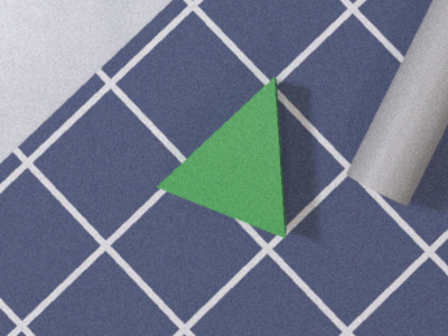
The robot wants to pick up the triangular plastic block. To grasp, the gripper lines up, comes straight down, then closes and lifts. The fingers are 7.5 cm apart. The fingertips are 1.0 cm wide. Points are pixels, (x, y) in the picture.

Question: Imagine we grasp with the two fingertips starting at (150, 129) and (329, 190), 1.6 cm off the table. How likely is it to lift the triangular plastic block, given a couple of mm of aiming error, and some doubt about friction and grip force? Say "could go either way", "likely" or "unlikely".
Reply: could go either way
